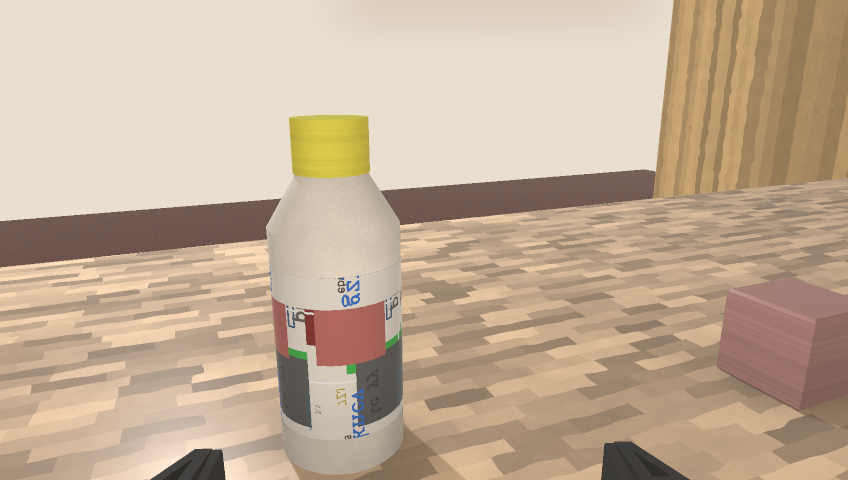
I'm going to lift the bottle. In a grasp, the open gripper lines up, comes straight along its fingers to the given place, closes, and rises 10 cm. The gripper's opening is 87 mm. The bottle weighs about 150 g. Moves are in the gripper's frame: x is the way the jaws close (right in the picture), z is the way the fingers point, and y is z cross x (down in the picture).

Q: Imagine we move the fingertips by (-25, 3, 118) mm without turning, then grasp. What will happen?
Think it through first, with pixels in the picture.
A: Open fingertips: (254, 298) and (456, 296)
Their height above the table: 53 mm
Way in: clear.
The fingers overlap it by 47 mm from their tips.
Width at the pads: 49 mm
Once gripped, the pads press on it head-on.
Weight: about 150 g
Center of mass: (338, 311)
The pads can hold that.
Answer: It's held firmly, and lifts cleanly.
